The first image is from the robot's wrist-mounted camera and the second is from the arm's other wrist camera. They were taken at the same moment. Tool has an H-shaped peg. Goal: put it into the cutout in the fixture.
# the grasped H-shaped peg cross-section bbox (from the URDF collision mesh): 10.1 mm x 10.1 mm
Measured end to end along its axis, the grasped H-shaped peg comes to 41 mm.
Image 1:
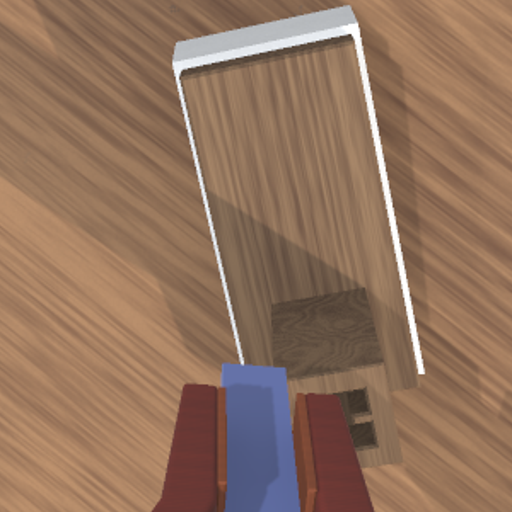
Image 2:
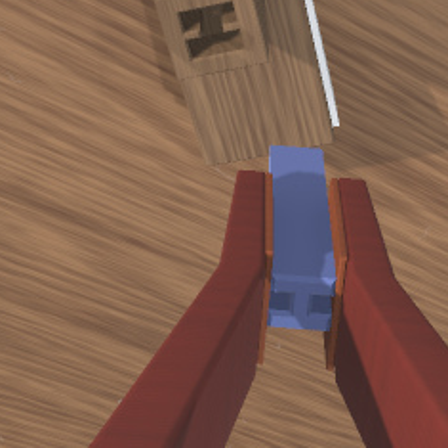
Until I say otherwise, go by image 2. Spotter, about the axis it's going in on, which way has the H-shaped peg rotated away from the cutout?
Clockwise
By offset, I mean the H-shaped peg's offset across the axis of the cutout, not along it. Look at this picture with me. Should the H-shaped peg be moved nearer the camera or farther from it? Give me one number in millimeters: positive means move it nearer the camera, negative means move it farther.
+18 mm
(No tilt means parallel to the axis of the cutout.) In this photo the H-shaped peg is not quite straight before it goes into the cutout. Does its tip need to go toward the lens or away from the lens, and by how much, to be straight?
Toward the lens, 6°
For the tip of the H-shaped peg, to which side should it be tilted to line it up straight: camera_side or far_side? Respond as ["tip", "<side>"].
["tip", "camera_side"]
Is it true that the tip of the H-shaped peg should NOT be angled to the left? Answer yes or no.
no
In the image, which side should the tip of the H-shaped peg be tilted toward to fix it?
Left
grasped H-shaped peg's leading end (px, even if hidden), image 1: [251, 390]
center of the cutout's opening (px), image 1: [338, 422]
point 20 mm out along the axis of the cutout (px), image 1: [346, 477]
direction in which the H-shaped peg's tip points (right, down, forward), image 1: [0.06, -0.35, 0.94]
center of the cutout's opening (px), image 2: [212, 32]
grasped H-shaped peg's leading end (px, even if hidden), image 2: [293, 167]
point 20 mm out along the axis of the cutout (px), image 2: [210, 82]
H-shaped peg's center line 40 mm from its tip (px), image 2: [300, 301]
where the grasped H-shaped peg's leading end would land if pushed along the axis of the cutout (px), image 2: [287, 100]
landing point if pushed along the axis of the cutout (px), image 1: [251, 333]
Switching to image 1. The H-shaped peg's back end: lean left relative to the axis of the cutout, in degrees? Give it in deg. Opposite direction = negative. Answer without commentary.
-1
